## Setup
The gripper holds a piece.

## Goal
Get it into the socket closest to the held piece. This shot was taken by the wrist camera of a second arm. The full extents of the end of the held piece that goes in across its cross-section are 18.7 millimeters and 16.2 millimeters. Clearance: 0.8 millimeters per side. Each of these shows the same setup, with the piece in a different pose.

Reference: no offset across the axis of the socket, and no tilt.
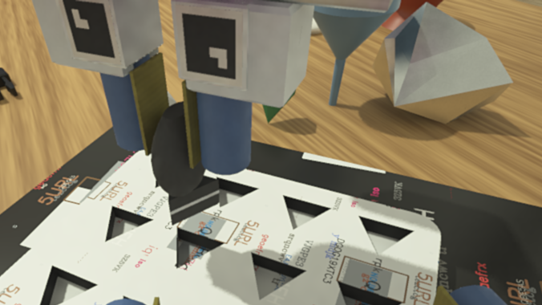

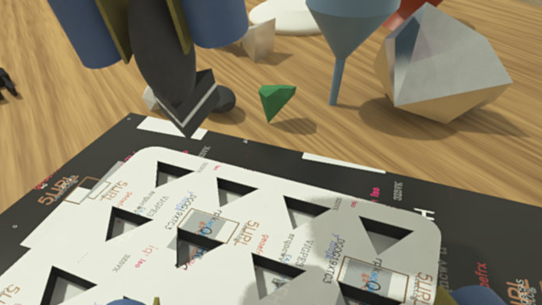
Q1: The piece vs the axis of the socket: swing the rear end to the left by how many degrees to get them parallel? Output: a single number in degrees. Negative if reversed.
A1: -13
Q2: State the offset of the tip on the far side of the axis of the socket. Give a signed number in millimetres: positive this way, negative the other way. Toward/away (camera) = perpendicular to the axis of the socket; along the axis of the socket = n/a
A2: 3.7
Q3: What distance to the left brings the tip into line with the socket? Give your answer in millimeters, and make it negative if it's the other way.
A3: 3.5
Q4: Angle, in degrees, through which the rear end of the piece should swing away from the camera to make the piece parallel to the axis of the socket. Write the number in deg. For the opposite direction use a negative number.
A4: 6
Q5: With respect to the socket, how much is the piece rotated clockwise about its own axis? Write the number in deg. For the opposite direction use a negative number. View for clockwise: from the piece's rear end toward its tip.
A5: -25
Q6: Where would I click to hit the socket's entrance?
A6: (192, 245)
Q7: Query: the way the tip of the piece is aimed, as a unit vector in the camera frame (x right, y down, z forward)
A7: [0.24, 0.60, 0.76]
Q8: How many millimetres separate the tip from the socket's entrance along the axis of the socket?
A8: 51.4 mm
